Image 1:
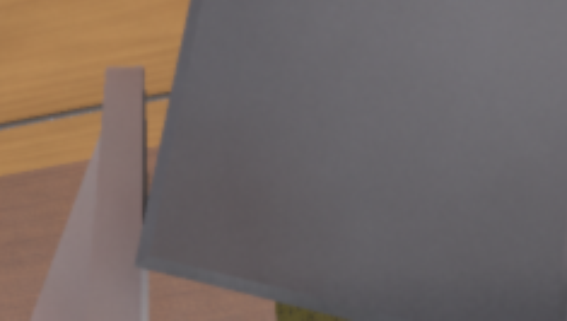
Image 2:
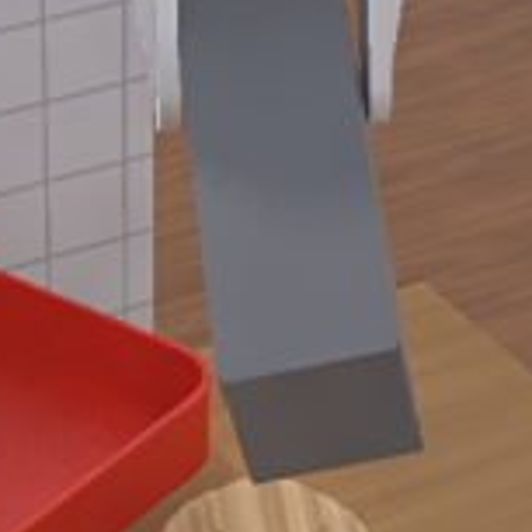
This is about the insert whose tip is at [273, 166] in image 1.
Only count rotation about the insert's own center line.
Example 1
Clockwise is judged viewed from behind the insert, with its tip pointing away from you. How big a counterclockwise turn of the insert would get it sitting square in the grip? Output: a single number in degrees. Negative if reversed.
14
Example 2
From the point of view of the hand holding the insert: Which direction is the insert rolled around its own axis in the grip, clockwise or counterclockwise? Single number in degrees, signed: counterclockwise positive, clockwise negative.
-14
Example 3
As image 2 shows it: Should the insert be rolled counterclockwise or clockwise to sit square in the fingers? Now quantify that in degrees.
Clockwise, 14°
